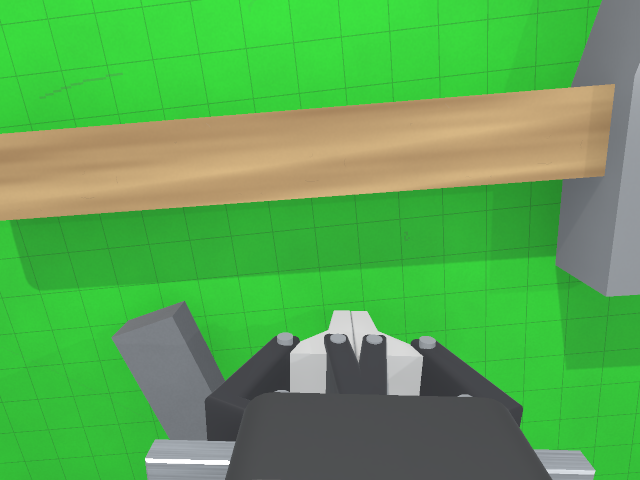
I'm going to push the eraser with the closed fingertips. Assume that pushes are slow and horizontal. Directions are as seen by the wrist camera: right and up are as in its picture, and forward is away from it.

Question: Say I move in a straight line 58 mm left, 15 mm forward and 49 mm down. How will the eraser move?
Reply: It slides, and turns clockwise by about 40° (seen from above).

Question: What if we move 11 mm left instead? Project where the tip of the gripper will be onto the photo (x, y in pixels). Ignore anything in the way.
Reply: [317, 331]

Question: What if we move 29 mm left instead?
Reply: [265, 331]
